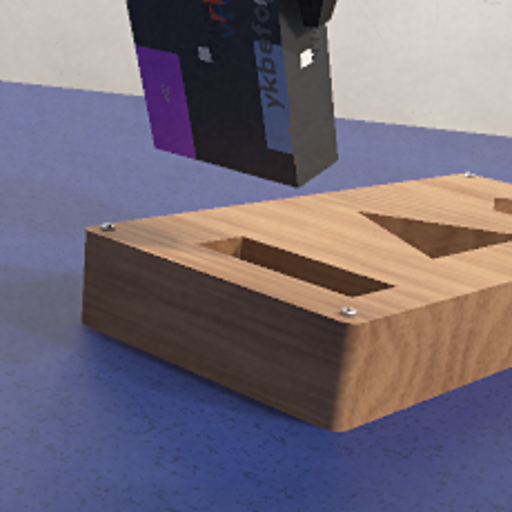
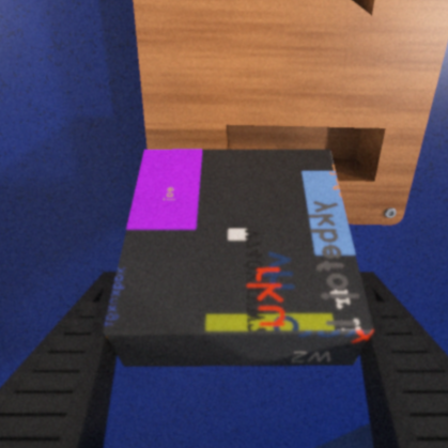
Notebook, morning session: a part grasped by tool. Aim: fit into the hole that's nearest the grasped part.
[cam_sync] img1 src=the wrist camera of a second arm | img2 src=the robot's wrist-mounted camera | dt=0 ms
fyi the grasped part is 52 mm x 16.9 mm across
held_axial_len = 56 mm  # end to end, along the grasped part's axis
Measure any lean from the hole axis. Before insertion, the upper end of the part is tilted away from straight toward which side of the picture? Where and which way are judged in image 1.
Left

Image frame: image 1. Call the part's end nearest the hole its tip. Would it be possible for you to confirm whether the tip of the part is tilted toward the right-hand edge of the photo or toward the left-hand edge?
It is tilted toward the right-hand edge.

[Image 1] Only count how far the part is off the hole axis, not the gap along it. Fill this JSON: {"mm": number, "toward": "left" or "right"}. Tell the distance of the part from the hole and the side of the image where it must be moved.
{"mm": 16.5, "toward": "right"}

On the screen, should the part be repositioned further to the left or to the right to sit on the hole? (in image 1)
It should be repositioned further to the right.

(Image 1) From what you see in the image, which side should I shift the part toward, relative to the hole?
The right

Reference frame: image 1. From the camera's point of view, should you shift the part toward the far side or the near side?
The near side

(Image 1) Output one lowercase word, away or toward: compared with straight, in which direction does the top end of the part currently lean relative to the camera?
toward

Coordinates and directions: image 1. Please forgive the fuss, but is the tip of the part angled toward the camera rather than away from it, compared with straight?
No
